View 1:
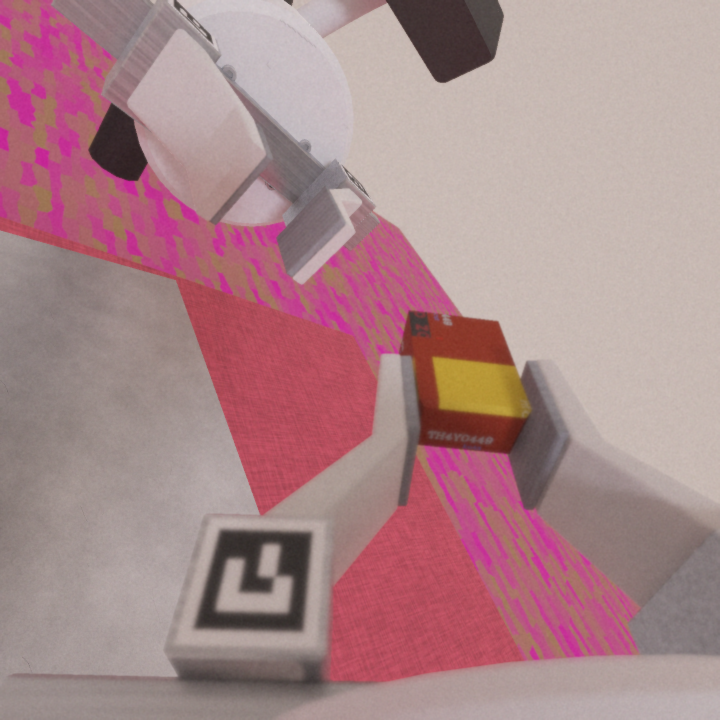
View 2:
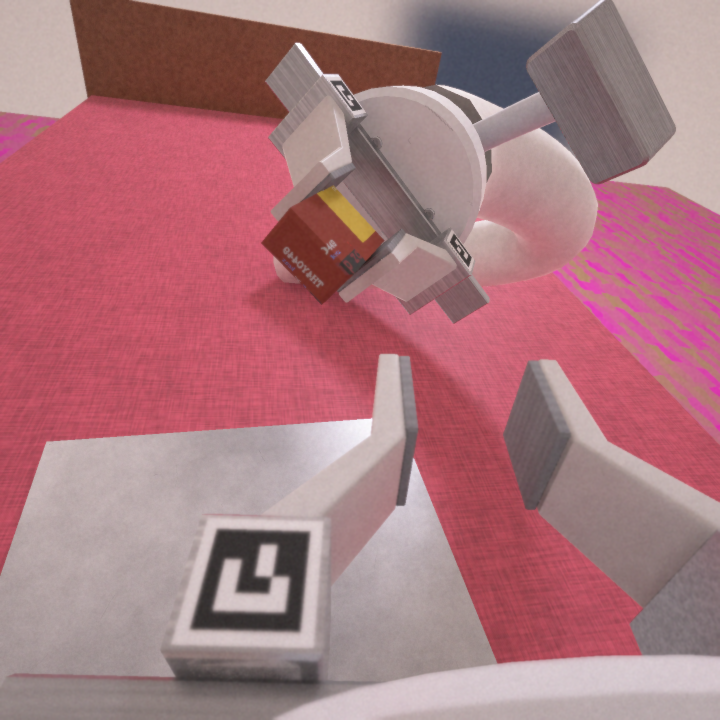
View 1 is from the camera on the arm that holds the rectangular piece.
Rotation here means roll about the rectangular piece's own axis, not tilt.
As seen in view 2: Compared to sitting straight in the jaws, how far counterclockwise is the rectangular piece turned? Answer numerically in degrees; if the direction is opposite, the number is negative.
+5.3
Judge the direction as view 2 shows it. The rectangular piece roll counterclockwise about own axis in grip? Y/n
Yes
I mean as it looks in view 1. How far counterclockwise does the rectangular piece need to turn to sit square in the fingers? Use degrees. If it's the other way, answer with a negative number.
+5.3
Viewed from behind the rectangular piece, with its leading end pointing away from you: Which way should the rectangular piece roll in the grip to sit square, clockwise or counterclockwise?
Counterclockwise
